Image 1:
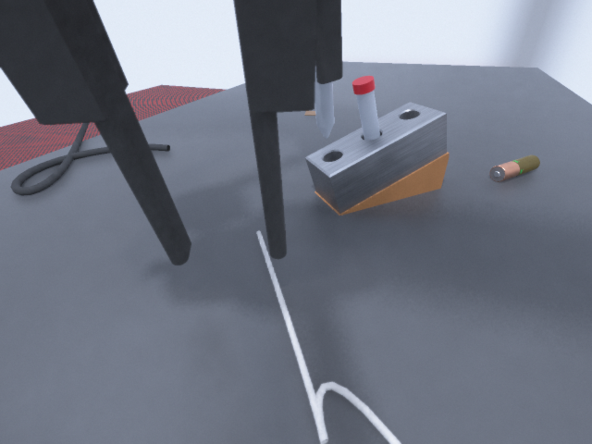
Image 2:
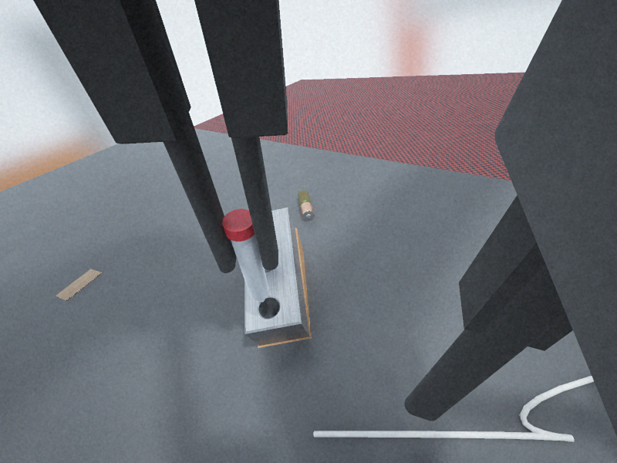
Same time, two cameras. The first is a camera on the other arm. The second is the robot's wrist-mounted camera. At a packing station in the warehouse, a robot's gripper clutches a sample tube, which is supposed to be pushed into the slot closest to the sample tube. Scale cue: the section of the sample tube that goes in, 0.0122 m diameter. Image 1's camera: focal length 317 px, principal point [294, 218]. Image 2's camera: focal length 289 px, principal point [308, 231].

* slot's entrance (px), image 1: [332, 155]
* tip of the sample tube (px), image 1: [326, 137]
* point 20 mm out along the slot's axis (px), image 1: [326, 131]
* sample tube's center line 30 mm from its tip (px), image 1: [323, 96]
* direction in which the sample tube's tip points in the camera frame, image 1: [0.13, 0.70, 0.71]
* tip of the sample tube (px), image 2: [261, 300]
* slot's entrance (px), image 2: [268, 307]
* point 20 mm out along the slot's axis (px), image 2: [260, 296]
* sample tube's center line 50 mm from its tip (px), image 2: [247, 252]
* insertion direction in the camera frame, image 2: [0.16, 0.55, 0.82]
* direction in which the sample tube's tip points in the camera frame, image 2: [0.03, 0.67, 0.74]
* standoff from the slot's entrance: 15.9 mm
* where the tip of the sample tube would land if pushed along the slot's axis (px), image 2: [268, 308]
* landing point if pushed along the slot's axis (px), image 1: [331, 156]
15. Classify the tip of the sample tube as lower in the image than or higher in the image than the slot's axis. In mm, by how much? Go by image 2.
lower, 0.9 mm
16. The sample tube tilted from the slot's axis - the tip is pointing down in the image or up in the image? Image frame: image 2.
down
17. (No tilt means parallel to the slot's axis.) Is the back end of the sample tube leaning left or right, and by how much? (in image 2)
Right, 8°
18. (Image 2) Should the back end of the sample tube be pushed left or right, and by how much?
Left, 8°
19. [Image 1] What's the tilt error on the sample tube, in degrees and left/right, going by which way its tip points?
10° left
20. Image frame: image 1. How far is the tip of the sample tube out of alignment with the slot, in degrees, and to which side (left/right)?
10 degrees, left
